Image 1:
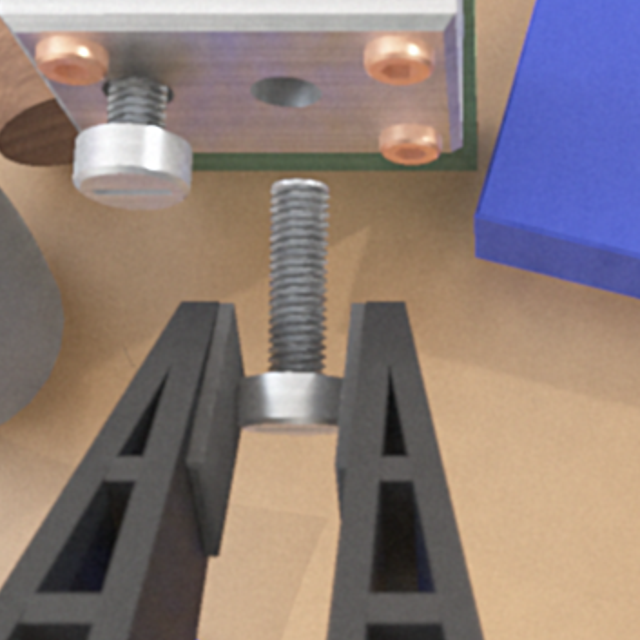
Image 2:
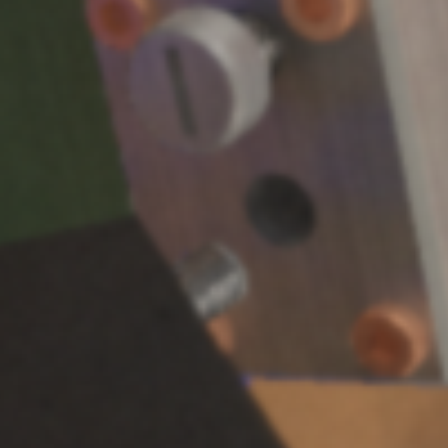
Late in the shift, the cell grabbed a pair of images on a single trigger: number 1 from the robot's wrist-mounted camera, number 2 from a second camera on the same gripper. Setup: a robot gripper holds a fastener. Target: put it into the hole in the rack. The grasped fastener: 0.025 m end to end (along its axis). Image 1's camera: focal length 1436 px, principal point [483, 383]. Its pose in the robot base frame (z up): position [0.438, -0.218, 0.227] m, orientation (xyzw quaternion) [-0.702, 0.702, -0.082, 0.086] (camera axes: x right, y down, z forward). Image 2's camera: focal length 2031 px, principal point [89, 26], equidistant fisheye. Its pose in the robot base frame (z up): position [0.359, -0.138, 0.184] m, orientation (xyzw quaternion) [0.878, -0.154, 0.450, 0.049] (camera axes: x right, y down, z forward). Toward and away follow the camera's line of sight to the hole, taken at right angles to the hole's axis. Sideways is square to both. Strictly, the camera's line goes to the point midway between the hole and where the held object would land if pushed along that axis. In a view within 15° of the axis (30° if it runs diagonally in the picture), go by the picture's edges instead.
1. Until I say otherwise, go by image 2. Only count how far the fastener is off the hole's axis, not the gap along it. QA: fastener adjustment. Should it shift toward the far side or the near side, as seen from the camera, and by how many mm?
Near side, 1.6 mm

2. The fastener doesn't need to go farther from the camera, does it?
No, it doesn't.

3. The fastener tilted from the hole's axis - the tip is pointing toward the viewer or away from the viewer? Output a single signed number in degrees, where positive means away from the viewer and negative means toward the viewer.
-4.3

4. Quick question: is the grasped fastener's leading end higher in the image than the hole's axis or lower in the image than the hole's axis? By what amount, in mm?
0.9 mm lower

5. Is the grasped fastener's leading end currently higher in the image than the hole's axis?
no
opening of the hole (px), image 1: [286, 92]
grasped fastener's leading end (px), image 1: [300, 187]
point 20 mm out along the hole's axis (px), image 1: [279, 279]
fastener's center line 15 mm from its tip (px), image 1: [297, 333]
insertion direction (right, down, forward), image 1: [0.00, -0.97, 0.24]
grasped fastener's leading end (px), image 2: [219, 273]
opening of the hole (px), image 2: [279, 210]
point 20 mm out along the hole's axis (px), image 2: [162, 306]
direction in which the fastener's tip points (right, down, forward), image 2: [0.62, -0.32, 0.72]
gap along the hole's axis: 10.0 mm
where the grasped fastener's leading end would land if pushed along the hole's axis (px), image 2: [275, 227]
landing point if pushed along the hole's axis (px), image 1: [303, 96]
